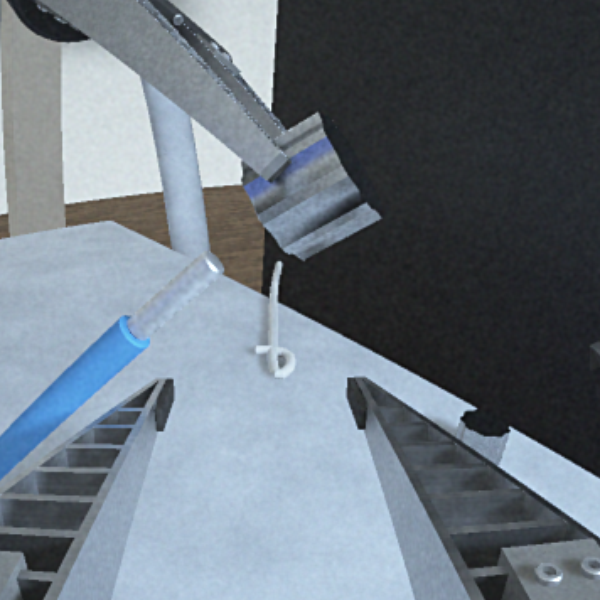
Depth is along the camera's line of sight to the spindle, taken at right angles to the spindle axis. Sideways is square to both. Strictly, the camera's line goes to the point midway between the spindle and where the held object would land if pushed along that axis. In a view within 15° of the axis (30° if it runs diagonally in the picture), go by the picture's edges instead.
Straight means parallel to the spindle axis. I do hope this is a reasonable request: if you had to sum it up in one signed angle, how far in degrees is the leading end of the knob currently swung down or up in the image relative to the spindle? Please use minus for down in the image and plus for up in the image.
+8°
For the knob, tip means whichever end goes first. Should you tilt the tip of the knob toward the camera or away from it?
toward
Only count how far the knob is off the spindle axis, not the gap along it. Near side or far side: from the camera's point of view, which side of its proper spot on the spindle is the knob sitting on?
Far side
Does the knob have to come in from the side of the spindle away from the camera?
Yes
